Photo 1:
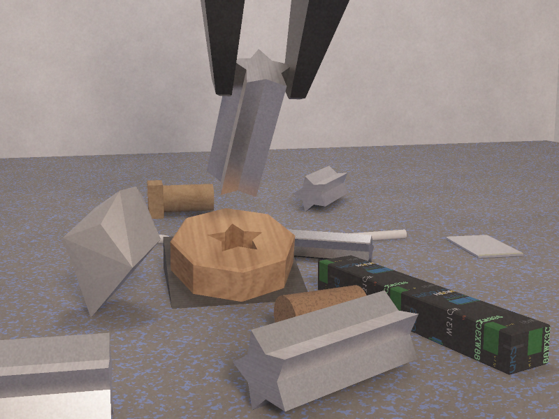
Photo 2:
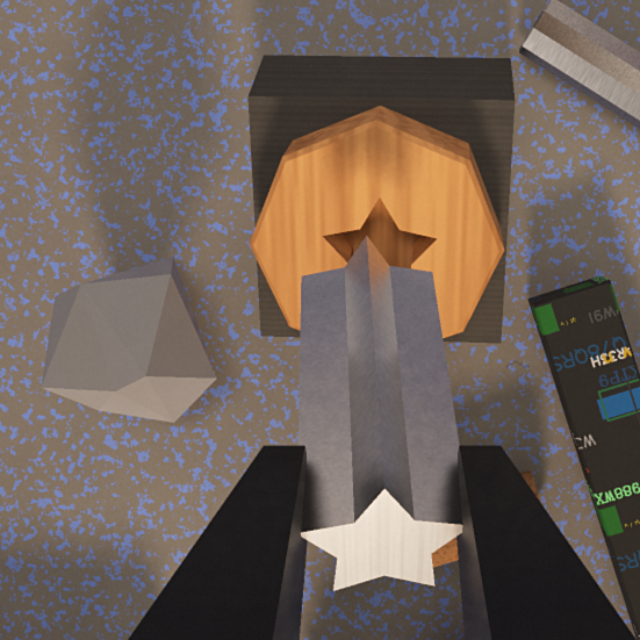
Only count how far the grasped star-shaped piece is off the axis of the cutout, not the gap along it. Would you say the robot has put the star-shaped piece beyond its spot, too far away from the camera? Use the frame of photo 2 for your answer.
No

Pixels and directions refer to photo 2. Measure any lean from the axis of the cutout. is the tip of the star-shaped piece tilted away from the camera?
no

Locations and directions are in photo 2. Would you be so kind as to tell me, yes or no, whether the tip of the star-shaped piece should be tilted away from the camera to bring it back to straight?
Yes

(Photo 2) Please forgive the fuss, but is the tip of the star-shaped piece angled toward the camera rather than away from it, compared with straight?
Yes

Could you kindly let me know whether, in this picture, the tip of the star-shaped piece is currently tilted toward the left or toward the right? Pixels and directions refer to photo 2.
The tip is tilted toward the left.

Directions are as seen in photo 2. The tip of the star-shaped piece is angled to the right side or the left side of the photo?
It is angled to the left side.

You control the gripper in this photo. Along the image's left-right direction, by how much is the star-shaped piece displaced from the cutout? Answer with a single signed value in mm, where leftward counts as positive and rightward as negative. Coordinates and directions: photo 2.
+1.2 mm

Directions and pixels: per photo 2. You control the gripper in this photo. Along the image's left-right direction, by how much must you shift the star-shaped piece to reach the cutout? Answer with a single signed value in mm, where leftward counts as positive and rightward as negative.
-1.2 mm

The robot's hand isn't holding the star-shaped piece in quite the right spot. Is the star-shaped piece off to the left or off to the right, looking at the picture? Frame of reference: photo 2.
It's off to the left.
